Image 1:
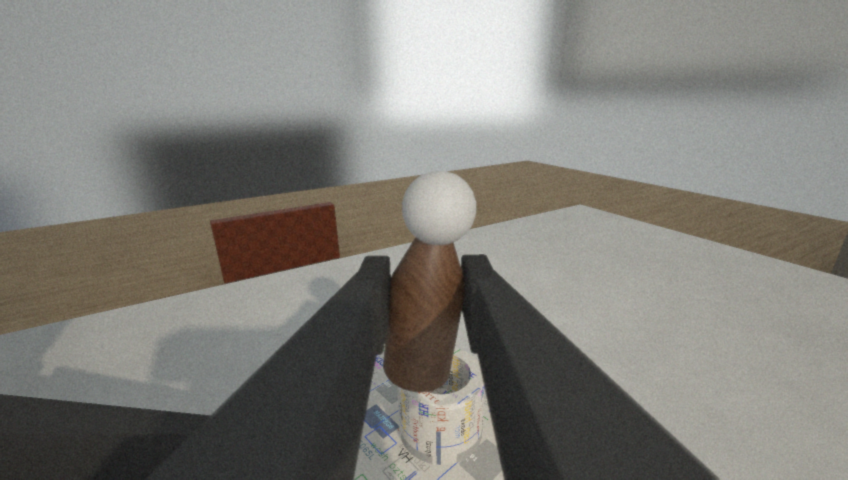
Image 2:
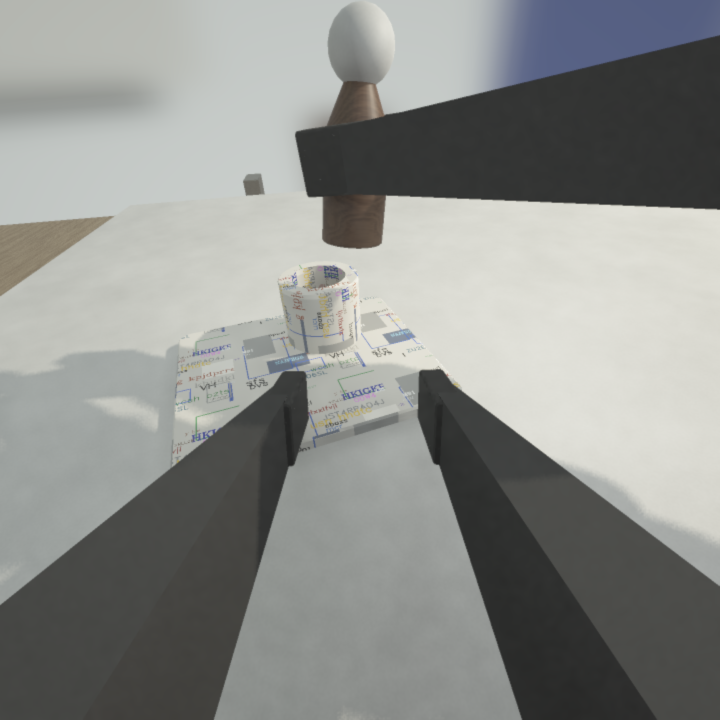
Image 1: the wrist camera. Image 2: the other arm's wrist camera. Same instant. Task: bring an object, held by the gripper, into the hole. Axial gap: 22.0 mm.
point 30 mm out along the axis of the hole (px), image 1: (440, 313)
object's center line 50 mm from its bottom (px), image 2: (359, 90)
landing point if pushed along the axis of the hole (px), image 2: (355, 290)
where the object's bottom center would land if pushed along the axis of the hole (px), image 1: (418, 414)
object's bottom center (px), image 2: (352, 241)
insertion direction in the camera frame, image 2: [0.05, 0.80, 0.59]
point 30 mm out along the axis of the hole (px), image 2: (310, 211)
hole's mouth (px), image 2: (317, 276)
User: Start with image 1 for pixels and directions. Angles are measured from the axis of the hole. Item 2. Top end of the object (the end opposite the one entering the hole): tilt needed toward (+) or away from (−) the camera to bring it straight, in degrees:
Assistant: -3°
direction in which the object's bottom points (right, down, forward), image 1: [-0.11, 0.90, 0.42]
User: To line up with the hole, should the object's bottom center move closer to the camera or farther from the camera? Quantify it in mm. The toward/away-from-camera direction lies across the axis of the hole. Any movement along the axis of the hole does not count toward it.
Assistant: farther, 24 mm
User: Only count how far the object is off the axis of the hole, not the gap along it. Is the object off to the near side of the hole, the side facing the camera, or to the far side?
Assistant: near
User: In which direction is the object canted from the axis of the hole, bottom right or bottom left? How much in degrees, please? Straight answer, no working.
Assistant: left, 8°
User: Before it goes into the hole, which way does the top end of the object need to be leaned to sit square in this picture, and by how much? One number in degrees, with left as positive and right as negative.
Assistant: 8°
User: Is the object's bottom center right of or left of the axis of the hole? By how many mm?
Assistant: left, 9 mm
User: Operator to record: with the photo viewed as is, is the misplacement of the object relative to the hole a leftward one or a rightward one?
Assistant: Leftward
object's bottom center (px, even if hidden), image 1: (416, 367)
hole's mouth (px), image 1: (440, 372)
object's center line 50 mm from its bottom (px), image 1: (434, 242)
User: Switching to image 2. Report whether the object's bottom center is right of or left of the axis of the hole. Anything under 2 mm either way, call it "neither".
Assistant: right
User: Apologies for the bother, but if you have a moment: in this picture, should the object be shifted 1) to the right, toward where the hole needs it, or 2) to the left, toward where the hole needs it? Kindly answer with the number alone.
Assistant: 2
